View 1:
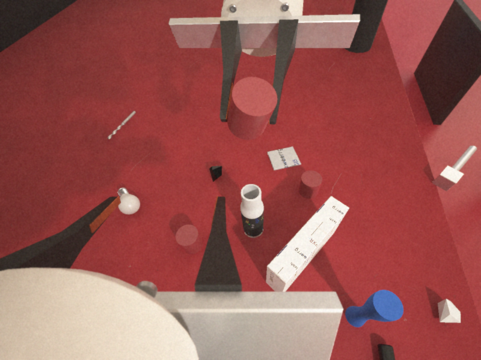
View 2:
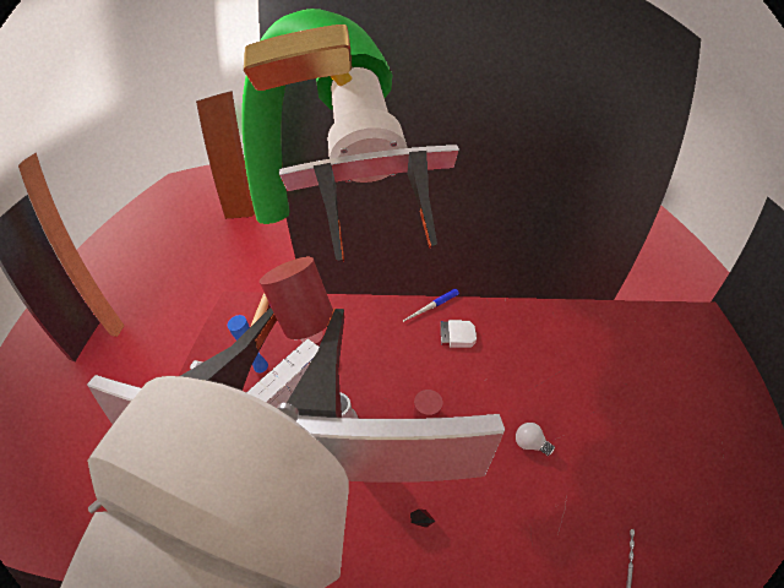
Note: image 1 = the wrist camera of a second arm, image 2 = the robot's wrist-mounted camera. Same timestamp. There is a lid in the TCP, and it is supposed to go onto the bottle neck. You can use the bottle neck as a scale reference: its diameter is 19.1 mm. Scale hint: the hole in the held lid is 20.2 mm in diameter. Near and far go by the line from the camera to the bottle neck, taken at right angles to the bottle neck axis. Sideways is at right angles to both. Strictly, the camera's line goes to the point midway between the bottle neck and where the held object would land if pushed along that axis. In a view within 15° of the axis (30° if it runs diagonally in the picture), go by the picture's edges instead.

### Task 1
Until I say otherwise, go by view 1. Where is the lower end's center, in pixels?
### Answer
(246, 122)
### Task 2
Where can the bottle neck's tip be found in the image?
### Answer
(250, 192)
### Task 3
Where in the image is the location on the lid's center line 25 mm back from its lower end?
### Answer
(254, 98)
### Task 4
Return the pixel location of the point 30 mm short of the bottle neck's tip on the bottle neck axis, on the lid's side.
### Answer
(249, 172)
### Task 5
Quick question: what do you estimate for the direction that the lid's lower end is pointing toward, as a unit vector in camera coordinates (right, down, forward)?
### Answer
[-0.14, 0.29, 0.95]
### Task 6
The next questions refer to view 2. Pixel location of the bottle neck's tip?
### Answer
(336, 404)
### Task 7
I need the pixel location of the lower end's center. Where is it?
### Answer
(309, 323)
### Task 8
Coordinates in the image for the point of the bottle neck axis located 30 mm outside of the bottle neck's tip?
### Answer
(328, 382)
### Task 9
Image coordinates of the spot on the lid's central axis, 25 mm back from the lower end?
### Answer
(287, 274)
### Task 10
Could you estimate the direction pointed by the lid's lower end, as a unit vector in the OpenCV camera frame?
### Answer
[0.26, 0.86, 0.43]
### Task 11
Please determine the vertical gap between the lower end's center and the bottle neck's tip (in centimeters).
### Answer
8.27 cm
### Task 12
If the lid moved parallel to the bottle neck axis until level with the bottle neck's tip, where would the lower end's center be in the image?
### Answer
(336, 404)
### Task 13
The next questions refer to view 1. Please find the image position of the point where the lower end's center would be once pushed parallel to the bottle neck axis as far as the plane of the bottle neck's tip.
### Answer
(251, 192)
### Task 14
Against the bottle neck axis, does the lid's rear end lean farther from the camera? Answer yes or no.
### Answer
no
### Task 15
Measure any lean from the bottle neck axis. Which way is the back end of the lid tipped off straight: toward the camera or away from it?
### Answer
The back end is tipped toward the camera.
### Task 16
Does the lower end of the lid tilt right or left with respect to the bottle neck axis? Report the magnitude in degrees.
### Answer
left, 12°
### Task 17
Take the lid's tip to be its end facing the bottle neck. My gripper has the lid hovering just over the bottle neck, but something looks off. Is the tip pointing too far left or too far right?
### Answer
Too far left.
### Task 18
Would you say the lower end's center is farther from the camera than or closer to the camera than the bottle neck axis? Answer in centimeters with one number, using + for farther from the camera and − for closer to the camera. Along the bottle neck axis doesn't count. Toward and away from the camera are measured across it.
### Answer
0.01
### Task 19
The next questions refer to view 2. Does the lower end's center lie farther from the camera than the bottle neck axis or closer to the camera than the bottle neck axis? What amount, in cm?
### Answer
closer, 0.01 cm
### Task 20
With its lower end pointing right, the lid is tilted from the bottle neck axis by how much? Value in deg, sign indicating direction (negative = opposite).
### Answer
8
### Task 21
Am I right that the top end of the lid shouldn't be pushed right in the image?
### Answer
No
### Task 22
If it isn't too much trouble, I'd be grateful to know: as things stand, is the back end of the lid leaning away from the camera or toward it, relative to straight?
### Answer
Away
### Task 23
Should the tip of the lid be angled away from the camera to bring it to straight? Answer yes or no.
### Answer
yes
